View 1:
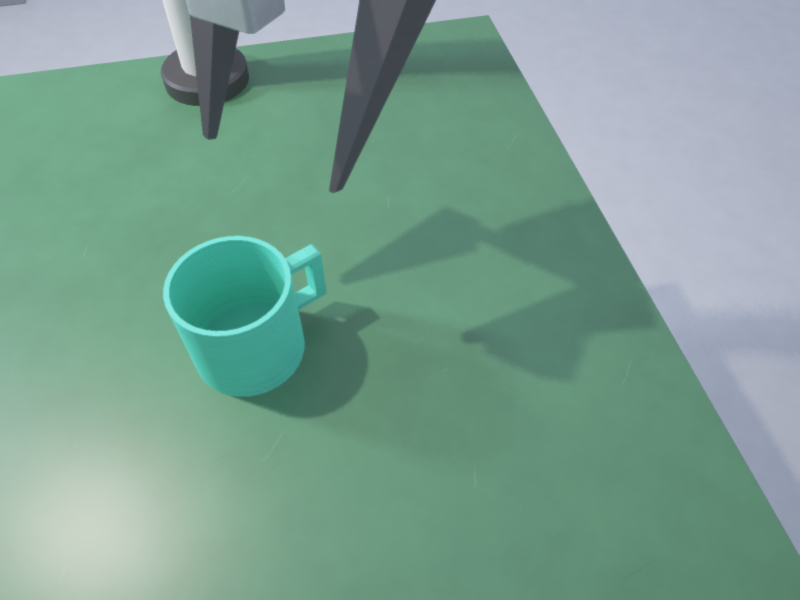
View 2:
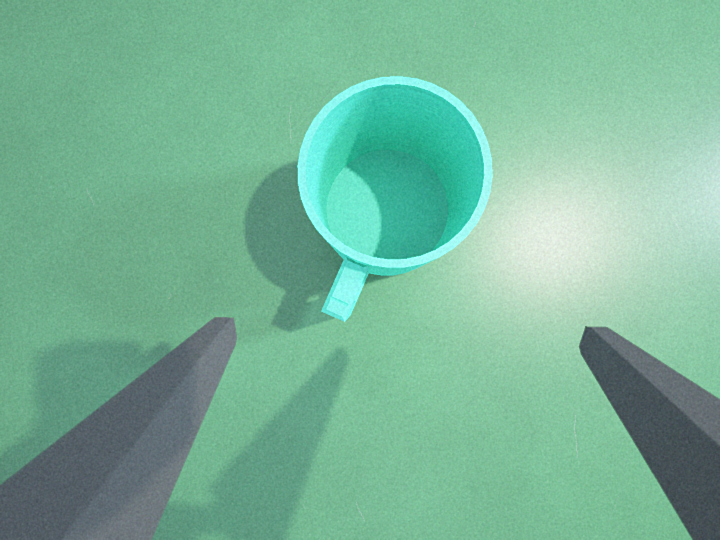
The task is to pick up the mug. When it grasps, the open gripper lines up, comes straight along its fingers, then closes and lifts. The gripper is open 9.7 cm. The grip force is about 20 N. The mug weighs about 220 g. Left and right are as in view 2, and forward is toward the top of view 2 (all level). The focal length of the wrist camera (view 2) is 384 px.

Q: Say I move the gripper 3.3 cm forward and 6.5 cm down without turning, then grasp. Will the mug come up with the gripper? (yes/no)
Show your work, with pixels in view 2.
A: Open fingertips: (286, 242) and (500, 246)
Their height above the table: 7.3 cm
Way in: clear.
The fingers overlap it by 1.3 cm from their tips.
They meet a corner or a slope.
That's too steep for friction to hold.
Answer: no

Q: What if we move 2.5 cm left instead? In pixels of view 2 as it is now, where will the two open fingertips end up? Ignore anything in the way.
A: (149, 327) and (490, 336)

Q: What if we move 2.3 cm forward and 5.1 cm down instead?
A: (279, 261) and (512, 266)
